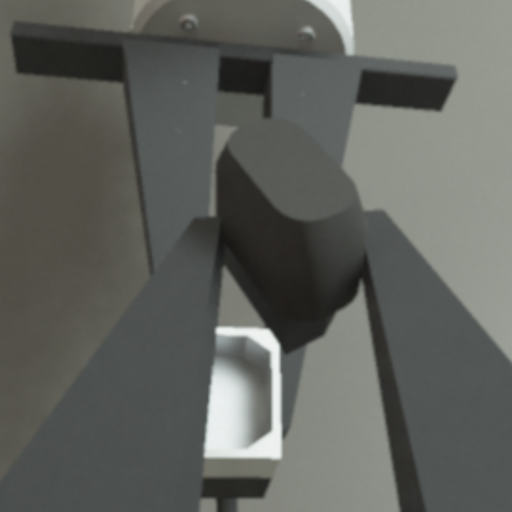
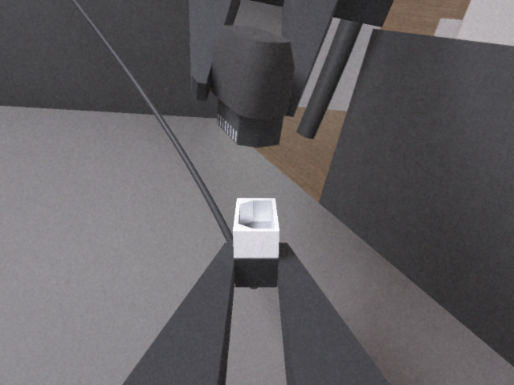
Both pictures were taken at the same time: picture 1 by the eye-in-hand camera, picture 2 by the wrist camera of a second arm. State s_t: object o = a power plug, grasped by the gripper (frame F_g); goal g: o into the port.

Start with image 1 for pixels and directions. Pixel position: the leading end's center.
(283, 292)
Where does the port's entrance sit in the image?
(240, 389)
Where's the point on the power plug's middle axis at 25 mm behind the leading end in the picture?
(289, 183)
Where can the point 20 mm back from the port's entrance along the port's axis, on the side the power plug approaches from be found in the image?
(253, 341)
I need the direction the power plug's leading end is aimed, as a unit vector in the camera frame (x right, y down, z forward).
[-0.07, 0.82, 0.57]
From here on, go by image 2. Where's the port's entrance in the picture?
(256, 213)
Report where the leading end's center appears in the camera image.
(244, 132)
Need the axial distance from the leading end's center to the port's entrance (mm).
30.9 mm
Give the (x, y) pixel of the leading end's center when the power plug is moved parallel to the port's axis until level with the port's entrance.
(245, 218)
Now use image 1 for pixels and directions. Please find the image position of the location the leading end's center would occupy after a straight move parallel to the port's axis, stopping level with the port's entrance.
(259, 371)
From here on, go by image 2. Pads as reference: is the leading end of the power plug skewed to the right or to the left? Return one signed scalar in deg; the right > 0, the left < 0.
4
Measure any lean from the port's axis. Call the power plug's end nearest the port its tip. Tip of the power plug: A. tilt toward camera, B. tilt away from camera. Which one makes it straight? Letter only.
A
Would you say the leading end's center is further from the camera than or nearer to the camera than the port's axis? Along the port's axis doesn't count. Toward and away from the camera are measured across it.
Nearer
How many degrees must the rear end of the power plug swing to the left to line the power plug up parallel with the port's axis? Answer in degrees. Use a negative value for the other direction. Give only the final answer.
6
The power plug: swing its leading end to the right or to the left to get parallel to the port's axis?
Right
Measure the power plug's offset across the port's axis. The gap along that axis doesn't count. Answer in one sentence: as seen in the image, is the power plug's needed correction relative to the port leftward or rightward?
Its needed correction is rightward.
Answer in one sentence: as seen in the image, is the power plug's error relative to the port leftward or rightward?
Its error is leftward.
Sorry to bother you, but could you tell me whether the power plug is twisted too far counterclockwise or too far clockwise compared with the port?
Counterclockwise
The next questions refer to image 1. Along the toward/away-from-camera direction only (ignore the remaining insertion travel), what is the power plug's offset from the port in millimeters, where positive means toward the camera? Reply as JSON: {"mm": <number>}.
{"mm": -4.6}
